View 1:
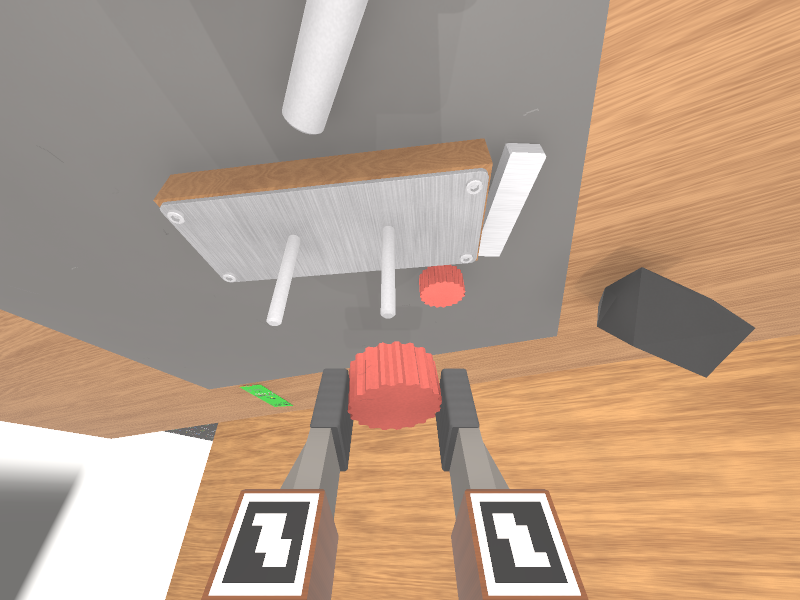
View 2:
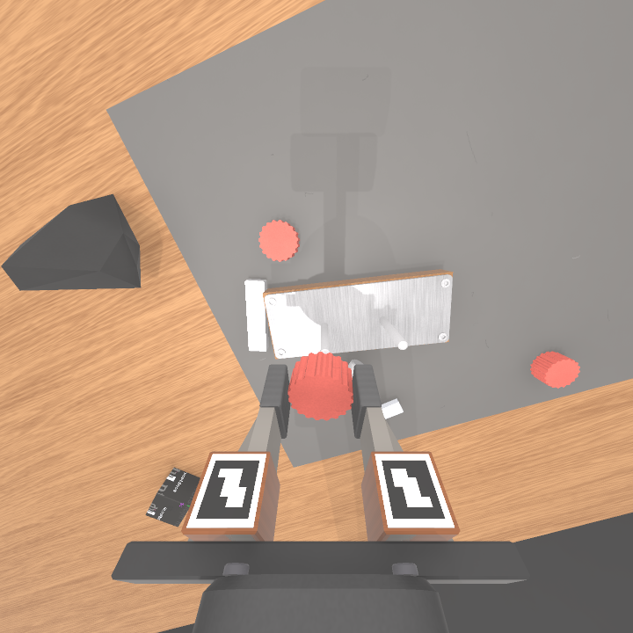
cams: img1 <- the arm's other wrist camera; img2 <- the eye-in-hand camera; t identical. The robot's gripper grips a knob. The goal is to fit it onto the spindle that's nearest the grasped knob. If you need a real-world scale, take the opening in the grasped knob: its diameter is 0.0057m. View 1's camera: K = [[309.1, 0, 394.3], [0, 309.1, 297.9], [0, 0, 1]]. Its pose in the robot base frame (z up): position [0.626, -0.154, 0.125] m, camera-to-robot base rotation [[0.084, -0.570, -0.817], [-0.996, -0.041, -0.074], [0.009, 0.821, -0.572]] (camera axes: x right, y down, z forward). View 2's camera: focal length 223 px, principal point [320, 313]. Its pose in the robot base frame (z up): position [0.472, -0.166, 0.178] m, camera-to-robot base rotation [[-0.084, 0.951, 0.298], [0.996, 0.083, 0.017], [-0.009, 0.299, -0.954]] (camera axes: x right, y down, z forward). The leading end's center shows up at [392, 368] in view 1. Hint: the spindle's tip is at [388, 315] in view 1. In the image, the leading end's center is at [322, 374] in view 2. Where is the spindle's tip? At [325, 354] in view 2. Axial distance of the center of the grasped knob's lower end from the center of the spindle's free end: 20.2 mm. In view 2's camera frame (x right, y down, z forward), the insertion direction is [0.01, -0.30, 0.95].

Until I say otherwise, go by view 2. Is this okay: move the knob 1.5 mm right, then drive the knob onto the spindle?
No. Tilt the knob's tail end 4° right and 12° closer to the camera, pivoting on its leading end. Then make that move, and push it straight on.
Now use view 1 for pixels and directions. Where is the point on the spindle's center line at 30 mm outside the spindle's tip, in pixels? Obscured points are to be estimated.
[387, 399]
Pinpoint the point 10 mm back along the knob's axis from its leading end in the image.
[394, 396]
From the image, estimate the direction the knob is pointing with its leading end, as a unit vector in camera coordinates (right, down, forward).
[-0.07, -0.68, 0.73]
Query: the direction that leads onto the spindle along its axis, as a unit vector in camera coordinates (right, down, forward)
[-0.01, -0.82, 0.57]
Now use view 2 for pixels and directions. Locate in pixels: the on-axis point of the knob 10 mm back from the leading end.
[320, 391]
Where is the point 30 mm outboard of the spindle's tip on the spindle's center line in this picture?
[325, 387]
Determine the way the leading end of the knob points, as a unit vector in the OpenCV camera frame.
[0.07, -0.49, 0.87]
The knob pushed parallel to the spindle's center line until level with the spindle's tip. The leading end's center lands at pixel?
[322, 354]
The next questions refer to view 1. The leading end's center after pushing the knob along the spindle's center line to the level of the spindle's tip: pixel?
[392, 315]
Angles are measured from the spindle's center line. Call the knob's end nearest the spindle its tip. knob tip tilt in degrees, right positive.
-4
